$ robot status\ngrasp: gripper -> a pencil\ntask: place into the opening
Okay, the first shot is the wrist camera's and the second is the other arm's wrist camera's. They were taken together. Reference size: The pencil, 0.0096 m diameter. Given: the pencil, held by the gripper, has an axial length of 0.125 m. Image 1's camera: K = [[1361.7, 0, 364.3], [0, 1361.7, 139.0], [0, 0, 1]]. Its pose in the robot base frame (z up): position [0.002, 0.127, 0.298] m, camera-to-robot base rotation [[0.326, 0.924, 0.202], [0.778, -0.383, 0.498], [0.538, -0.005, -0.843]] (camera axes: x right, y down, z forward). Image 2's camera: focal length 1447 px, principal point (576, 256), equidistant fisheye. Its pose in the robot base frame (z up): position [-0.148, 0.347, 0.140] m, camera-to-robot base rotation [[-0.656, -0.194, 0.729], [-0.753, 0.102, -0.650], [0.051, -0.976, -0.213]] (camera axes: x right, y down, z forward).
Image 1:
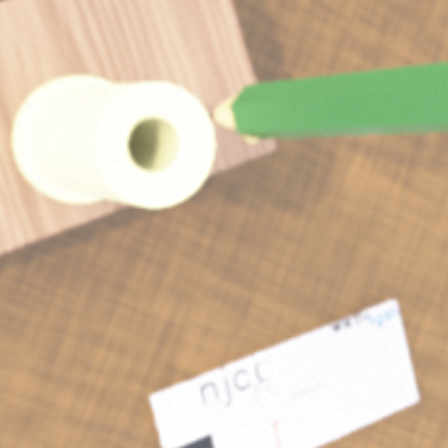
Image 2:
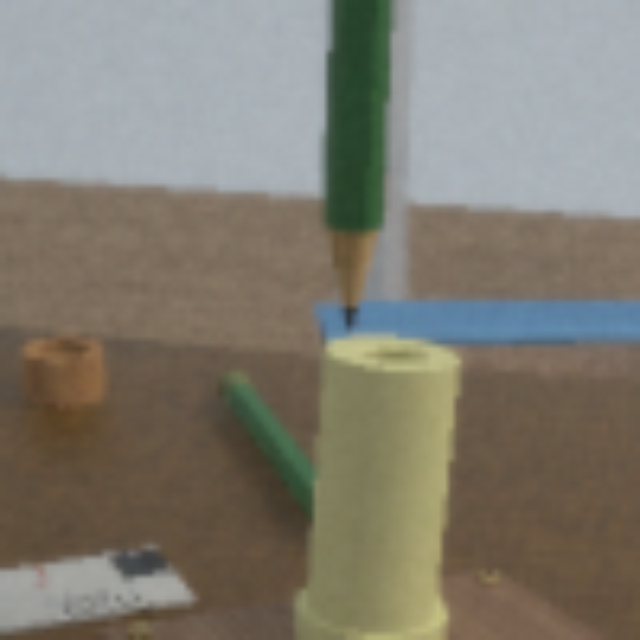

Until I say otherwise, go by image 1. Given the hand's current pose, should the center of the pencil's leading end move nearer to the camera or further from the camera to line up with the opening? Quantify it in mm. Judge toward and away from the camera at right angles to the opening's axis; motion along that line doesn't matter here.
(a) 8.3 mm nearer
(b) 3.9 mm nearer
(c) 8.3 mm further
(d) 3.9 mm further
a
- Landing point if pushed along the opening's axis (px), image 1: (201, 115)
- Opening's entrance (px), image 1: (155, 144)
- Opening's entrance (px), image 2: (392, 353)
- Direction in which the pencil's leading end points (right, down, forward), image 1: [-0.53, 0.02, 0.85]
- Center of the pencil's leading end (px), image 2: (349, 329)

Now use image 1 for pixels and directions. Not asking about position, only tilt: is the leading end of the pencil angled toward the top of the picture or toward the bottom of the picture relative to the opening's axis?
Down

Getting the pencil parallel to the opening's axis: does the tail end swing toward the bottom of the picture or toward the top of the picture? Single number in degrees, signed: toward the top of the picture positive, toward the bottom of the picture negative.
-2.3
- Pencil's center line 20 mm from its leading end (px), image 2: (353, 205)

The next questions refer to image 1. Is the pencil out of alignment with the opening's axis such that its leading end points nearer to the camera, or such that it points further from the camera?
Nearer

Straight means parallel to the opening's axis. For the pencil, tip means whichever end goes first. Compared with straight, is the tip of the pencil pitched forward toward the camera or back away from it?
The tip is pitched forward toward the camera.
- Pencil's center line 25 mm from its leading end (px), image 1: (277, 110)
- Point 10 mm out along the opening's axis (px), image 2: (397, 293)
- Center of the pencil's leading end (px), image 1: (211, 115)
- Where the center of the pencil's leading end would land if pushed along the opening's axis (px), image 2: (346, 359)
